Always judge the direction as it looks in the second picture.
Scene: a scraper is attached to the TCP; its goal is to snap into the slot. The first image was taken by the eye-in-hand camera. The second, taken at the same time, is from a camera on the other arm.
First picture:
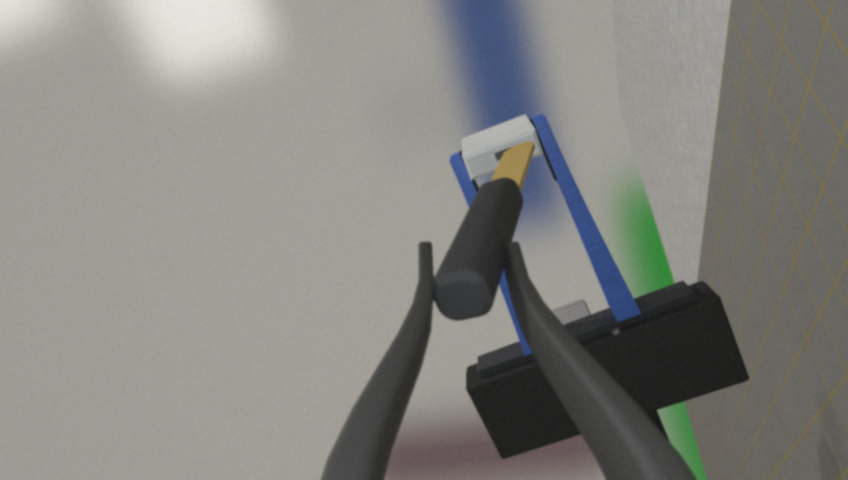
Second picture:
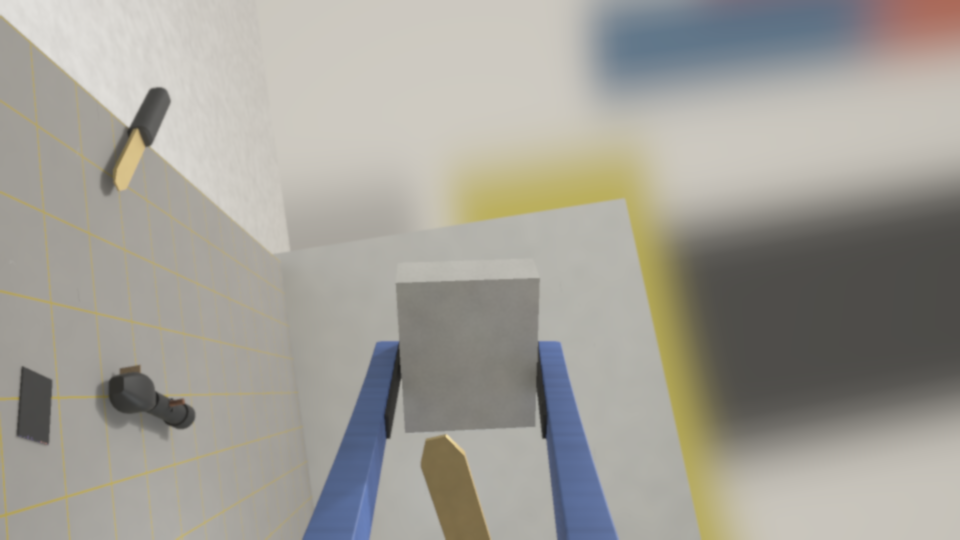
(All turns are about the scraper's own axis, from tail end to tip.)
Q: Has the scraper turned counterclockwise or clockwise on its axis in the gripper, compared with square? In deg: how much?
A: 24° clockwise
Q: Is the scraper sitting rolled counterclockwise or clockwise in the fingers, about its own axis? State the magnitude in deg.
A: 24° clockwise
